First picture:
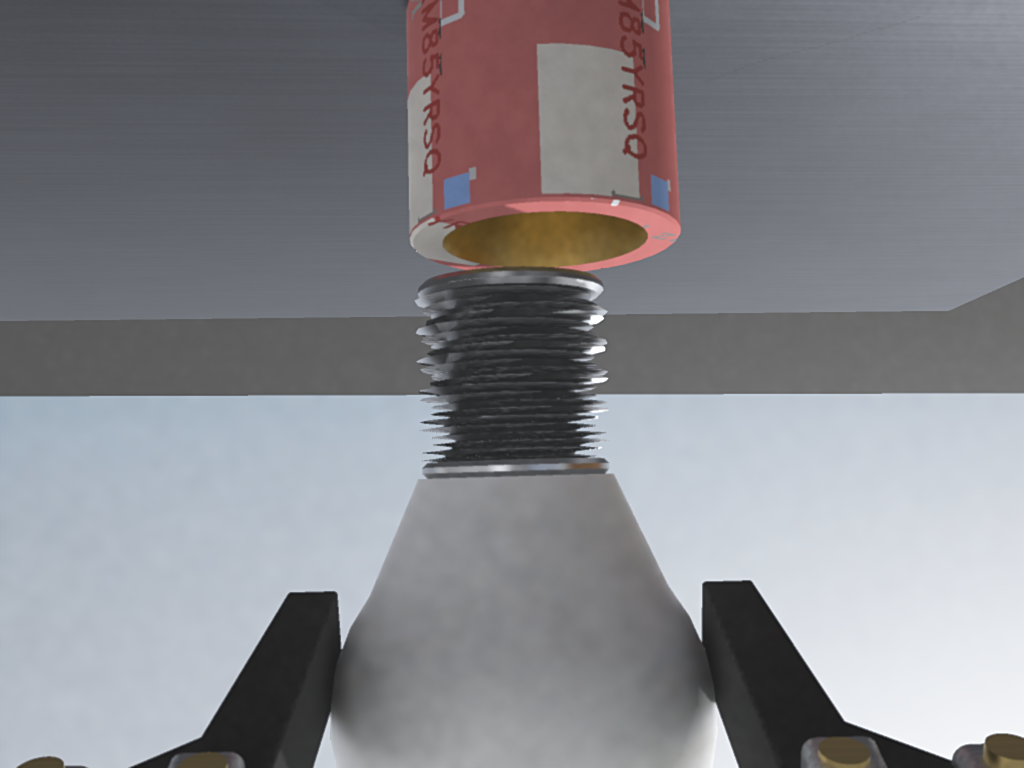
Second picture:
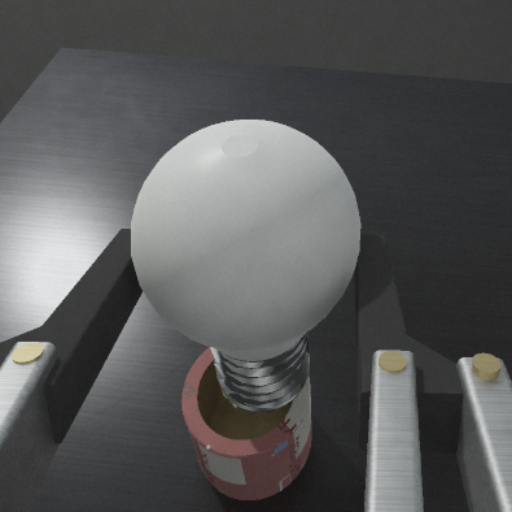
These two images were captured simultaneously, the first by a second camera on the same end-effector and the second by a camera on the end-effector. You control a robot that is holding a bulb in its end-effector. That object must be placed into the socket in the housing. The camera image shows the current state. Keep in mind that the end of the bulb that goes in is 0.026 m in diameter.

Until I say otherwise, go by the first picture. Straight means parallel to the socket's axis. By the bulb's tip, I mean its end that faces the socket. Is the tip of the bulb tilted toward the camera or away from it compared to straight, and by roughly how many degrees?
Toward the camera, 3°
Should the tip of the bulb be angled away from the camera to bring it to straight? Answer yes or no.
yes
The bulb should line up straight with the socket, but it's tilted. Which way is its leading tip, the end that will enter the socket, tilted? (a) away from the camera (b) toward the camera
b
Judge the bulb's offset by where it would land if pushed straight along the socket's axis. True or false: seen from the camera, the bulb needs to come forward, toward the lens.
True
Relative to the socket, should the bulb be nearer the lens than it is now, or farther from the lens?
Nearer
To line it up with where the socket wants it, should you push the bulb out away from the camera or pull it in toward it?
Pull in
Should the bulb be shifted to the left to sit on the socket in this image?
No
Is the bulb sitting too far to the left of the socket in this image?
Yes
